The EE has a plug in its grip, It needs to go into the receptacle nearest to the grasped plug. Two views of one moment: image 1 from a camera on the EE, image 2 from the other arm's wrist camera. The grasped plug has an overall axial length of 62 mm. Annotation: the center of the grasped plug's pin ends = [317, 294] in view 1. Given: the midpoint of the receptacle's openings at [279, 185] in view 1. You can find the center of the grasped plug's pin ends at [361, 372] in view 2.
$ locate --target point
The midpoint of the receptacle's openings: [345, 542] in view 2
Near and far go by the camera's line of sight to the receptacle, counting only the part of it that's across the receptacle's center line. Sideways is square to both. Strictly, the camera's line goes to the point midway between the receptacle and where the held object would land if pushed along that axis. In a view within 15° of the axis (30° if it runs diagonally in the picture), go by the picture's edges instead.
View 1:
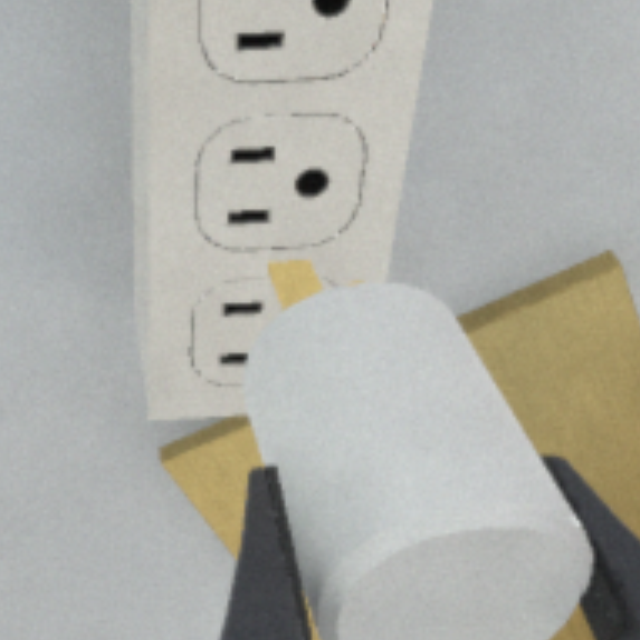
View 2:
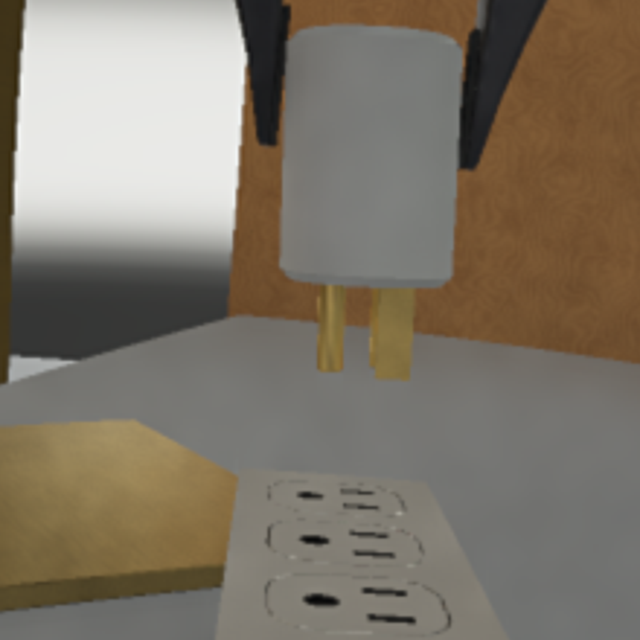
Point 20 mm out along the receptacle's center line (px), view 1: [301, 247]
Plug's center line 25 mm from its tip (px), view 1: [363, 396]
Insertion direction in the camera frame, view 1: [-0.04, -0.64, 0.77]
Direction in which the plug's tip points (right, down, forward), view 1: [-0.08, -0.62, 0.78]
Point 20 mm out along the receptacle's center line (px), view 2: [354, 440]
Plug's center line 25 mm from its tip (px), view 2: [367, 238]
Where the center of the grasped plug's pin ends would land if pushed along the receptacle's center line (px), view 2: [345, 542]
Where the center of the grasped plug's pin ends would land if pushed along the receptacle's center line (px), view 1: [278, 185]
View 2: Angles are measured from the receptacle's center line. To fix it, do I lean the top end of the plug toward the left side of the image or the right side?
Right side
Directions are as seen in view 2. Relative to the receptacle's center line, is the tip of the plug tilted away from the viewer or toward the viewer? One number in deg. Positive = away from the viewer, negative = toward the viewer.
+2
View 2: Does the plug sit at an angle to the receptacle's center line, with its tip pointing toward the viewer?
No
